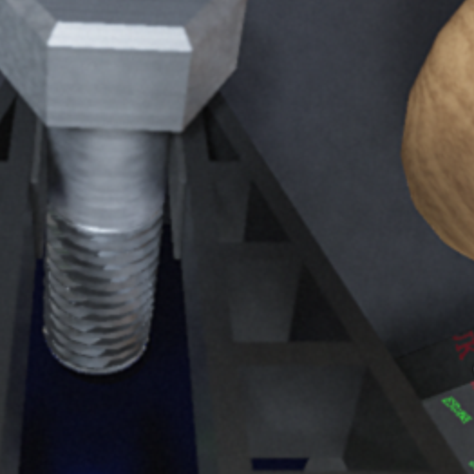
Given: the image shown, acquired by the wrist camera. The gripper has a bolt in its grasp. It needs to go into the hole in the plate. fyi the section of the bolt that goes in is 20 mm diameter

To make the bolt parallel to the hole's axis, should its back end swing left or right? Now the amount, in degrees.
Left, 1°
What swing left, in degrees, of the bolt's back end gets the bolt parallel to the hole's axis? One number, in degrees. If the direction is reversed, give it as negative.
+1
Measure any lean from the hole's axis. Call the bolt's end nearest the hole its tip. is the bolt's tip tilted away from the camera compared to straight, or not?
no
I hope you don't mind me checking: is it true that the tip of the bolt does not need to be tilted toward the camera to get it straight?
Yes
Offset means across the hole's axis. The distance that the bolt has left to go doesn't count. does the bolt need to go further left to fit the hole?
no
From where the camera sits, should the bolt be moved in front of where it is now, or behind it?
behind
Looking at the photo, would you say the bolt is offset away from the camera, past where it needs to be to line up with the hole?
No
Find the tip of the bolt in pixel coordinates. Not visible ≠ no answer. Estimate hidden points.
(96, 334)
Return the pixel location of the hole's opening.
(102, 338)
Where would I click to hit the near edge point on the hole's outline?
(100, 384)
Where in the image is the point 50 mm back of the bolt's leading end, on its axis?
(109, 123)
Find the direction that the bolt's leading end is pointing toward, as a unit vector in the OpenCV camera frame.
[-0.05, 0.78, 0.62]
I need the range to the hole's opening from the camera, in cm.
18.7 cm
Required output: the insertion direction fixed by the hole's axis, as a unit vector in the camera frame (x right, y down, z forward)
[-0.03, 0.71, 0.71]
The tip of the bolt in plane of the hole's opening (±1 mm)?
No
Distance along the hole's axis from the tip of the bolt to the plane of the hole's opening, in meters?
0.0076 m
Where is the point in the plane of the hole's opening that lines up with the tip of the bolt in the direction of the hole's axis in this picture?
(95, 356)
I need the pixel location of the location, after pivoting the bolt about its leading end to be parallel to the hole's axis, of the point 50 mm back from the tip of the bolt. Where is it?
(104, 148)
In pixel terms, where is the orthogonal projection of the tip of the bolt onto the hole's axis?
(103, 316)
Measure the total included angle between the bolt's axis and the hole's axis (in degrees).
7°
